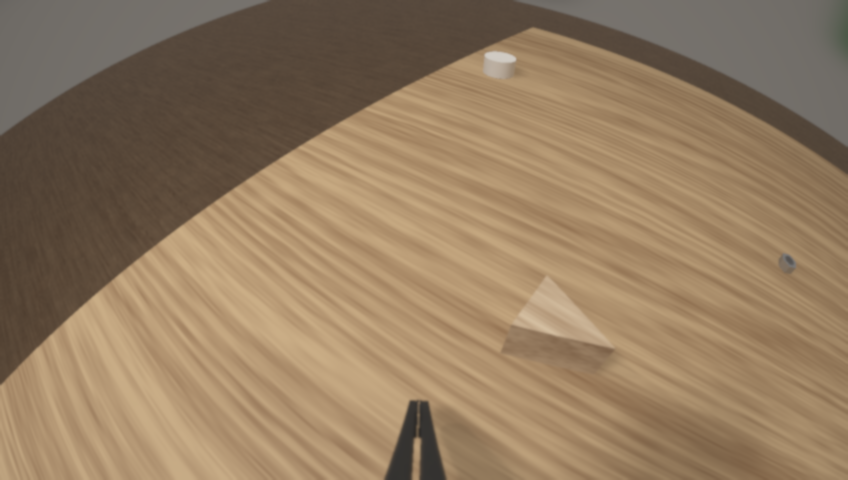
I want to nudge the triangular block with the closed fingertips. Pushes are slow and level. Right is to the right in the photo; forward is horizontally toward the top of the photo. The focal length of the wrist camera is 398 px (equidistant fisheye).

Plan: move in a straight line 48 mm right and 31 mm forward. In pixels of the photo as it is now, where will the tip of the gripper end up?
[538, 330]

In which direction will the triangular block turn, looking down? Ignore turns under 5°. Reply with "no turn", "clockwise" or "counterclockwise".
clockwise
